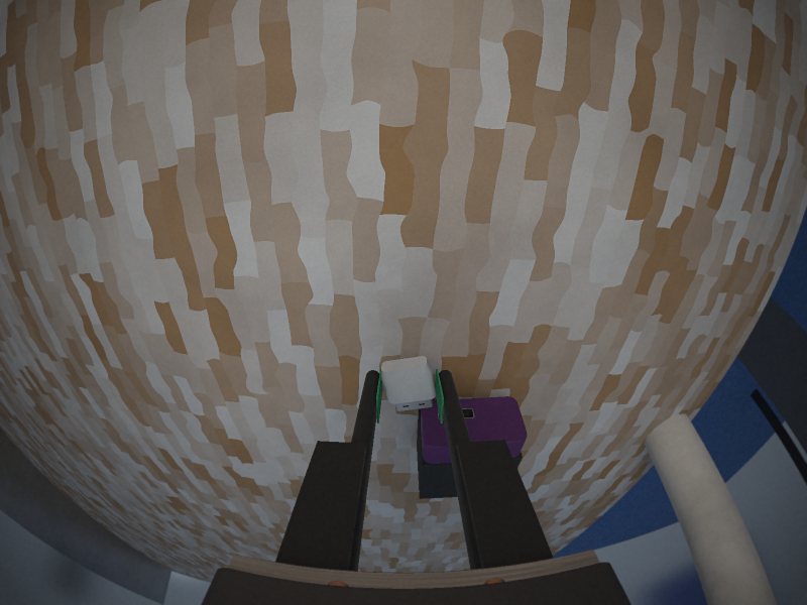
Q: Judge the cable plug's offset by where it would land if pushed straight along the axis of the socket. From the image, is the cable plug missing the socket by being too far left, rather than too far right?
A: Yes
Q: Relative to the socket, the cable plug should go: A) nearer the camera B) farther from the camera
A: B
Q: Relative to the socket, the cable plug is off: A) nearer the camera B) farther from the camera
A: A
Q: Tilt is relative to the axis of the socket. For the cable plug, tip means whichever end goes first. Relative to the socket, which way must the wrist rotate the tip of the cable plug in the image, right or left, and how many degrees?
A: Left, 11 degrees
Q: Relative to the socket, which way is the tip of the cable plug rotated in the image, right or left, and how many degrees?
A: Right, 11 degrees
